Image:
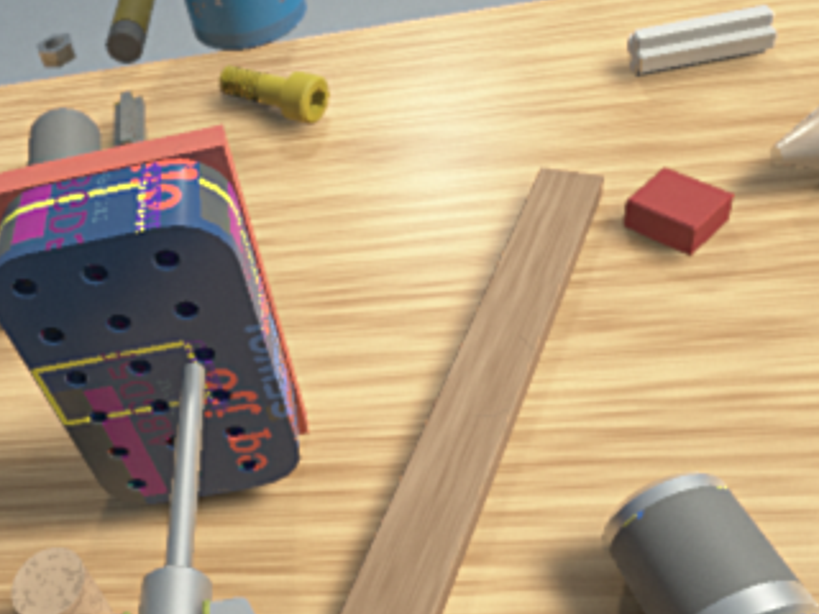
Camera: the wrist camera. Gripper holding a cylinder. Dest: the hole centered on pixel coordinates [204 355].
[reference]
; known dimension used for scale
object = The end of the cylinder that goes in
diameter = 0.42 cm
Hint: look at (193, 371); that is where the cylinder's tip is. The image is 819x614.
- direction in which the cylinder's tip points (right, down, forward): [0.01, -0.64, 0.77]
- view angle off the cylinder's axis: 45°
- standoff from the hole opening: 19.1 mm
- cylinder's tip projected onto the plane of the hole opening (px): (193, 297)
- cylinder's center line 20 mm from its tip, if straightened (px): (194, 463)
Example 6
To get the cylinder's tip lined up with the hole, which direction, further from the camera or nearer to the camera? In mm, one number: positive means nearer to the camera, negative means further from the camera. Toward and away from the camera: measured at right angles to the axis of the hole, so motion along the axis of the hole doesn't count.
-17.5
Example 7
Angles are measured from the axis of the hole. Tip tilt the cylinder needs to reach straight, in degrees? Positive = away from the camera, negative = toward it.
-5°
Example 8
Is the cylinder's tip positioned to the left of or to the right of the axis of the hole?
left
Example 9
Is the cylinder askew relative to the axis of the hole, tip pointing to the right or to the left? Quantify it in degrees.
right, 3°
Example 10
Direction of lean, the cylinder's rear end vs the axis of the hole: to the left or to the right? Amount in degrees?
left, 3°
